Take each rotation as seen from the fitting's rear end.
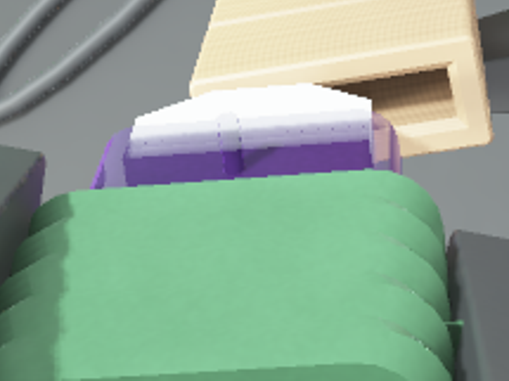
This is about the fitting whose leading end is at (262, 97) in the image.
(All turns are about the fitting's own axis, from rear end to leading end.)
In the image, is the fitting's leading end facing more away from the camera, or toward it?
Away
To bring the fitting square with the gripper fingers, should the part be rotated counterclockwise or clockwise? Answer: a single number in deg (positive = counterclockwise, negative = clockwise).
-16
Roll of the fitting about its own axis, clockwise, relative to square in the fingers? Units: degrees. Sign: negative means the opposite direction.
-16
